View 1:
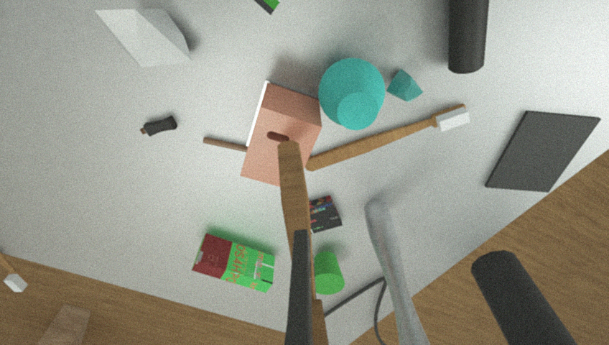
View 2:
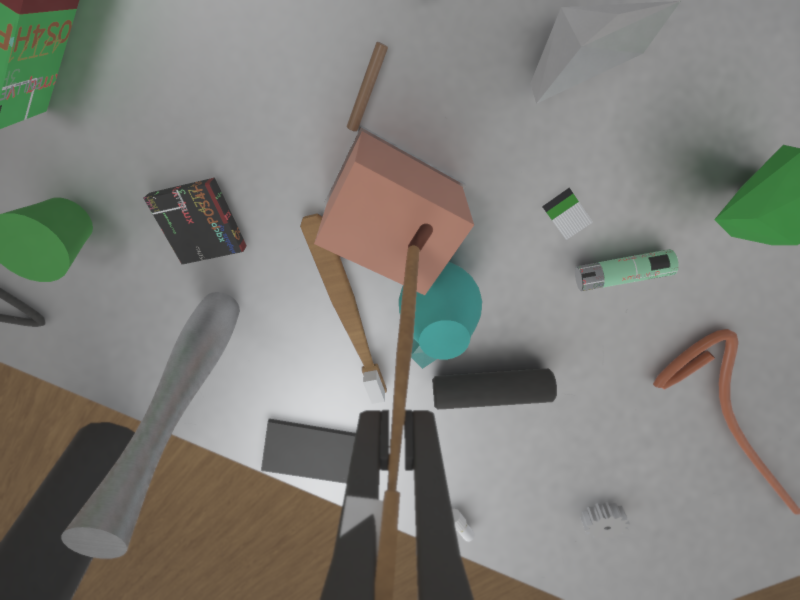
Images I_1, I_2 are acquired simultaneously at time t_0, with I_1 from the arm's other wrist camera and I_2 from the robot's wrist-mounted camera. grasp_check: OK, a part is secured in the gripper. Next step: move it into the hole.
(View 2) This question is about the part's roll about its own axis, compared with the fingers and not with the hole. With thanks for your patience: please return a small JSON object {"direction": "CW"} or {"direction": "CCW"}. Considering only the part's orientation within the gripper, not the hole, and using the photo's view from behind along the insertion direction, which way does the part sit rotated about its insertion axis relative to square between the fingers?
{"direction": "CW"}
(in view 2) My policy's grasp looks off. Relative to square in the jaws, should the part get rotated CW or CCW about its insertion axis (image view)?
CCW
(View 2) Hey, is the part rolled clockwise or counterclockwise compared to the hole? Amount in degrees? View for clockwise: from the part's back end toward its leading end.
23° counterclockwise
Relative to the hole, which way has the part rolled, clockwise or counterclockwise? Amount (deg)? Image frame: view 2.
23° counterclockwise
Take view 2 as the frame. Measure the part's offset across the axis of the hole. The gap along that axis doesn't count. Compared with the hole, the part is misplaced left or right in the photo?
Left
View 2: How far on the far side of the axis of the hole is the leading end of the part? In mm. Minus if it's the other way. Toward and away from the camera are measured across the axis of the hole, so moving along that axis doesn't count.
6
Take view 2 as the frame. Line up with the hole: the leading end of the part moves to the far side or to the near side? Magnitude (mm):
6 mm to the near side
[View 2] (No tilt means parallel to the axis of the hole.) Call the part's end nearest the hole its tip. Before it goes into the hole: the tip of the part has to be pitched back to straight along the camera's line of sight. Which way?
Away from the lens
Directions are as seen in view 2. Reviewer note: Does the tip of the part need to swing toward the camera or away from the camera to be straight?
The tip needs to swing 5° away from the camera.
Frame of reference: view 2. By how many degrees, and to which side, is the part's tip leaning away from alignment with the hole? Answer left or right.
5 degrees, right
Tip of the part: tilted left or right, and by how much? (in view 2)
Right by 5°
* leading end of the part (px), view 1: [288, 142]
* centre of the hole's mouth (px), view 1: [278, 137]
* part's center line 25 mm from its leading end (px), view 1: [290, 165]
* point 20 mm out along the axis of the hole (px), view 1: [276, 153]
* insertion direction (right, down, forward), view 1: [0.00, -0.58, 0.81]
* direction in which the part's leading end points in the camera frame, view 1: [-0.11, -0.63, 0.77]
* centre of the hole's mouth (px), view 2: [420, 238]
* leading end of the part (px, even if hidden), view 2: [412, 254]
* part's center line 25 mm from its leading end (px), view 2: [409, 290]
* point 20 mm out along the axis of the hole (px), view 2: [422, 262]
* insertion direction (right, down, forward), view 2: [0.00, -0.58, 0.81]
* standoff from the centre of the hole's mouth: 3 mm
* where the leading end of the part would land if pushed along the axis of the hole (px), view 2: [412, 251]
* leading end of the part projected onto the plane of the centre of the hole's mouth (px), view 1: [288, 140]
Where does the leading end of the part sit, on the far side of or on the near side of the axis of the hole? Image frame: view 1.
far side
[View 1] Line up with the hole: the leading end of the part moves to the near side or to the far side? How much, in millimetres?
1 mm to the near side
